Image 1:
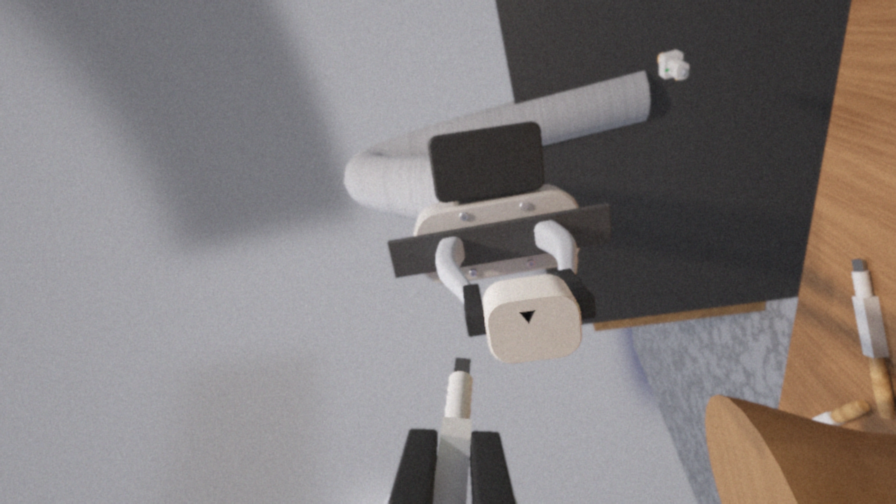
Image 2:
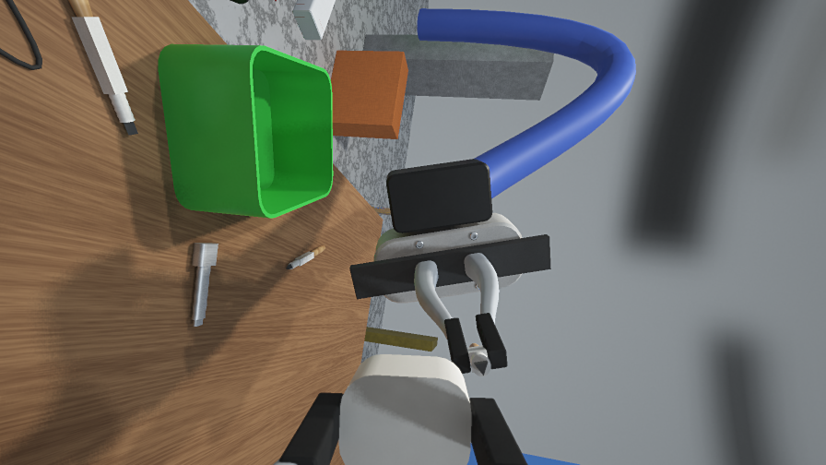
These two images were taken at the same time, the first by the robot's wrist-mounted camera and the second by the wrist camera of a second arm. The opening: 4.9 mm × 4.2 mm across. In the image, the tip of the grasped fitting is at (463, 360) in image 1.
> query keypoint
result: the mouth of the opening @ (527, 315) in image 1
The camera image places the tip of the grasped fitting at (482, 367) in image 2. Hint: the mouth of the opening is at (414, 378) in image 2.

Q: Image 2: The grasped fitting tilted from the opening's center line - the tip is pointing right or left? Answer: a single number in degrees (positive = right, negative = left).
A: -3
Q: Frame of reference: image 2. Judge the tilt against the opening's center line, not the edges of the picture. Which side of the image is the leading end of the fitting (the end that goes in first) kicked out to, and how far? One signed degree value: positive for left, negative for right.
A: 3°
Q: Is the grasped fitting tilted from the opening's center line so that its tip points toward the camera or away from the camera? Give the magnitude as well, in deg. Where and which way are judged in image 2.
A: Toward, 14°
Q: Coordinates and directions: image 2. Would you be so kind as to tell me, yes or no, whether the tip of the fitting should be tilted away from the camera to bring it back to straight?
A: Yes
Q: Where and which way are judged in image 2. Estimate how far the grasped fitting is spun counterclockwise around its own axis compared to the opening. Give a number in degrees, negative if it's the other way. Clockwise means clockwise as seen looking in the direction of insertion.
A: -13
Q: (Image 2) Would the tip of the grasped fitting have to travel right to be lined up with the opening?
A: No
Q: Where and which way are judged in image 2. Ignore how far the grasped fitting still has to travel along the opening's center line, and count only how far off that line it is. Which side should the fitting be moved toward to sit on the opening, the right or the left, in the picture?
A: left
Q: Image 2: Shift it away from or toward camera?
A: Toward
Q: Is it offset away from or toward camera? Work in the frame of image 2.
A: Away
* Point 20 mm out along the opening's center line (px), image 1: (538, 350)
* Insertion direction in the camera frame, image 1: [0.05, -0.32, 0.95]
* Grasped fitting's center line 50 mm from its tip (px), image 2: (476, 355)
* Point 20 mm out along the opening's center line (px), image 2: (416, 354)
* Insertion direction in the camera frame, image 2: [-0.04, -0.02, -1.00]
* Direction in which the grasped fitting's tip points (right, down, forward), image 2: [-0.13, -0.25, -0.96]
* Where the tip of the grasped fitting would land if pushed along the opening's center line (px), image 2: (491, 390)
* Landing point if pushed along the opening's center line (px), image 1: (463, 330)
